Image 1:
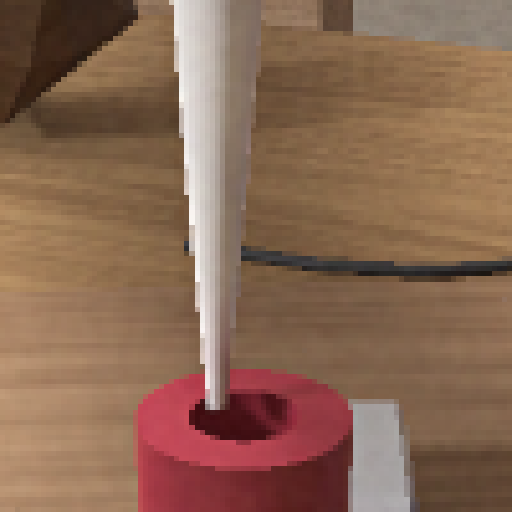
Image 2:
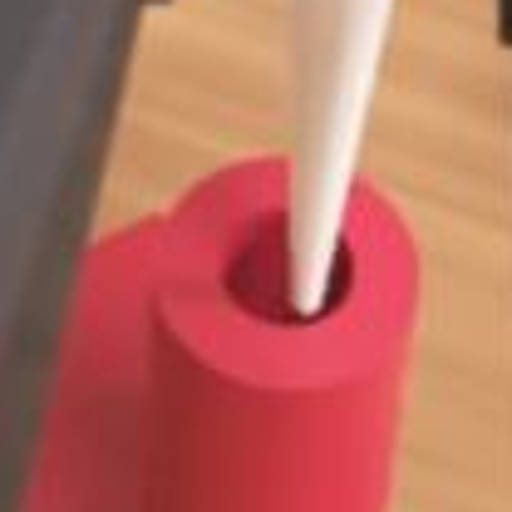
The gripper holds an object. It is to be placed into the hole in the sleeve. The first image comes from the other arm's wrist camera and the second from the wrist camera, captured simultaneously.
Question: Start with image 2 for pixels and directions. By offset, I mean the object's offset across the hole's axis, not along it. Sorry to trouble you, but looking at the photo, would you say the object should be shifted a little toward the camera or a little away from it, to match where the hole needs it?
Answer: away
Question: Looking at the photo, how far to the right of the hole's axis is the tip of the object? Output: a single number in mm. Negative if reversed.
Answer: +2
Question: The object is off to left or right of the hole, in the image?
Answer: Right
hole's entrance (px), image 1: [244, 415]
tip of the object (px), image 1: [217, 404]
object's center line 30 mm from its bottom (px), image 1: [217, 117]
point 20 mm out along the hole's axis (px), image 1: [245, 227]
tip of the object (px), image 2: [305, 300]
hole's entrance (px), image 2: [287, 266]
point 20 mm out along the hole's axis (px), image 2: [303, 99]
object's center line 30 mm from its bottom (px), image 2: [333, 40]
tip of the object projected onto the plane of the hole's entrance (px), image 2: [305, 301]
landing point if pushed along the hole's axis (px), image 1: [217, 405]
